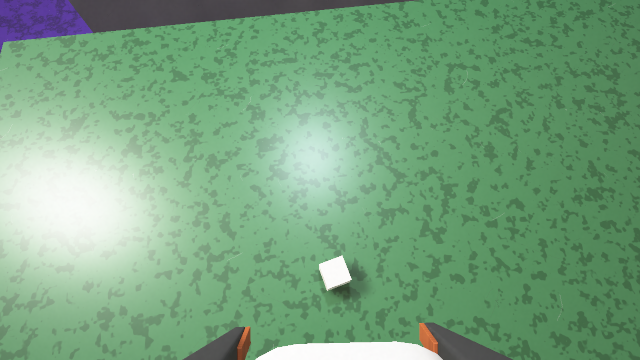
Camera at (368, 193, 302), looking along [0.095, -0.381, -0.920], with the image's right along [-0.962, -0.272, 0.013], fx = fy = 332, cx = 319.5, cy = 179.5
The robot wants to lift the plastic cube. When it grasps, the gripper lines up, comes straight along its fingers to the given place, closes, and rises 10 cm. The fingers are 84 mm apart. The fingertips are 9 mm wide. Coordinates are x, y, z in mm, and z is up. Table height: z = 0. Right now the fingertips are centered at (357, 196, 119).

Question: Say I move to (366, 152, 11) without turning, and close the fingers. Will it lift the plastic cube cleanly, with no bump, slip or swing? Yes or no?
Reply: Yes
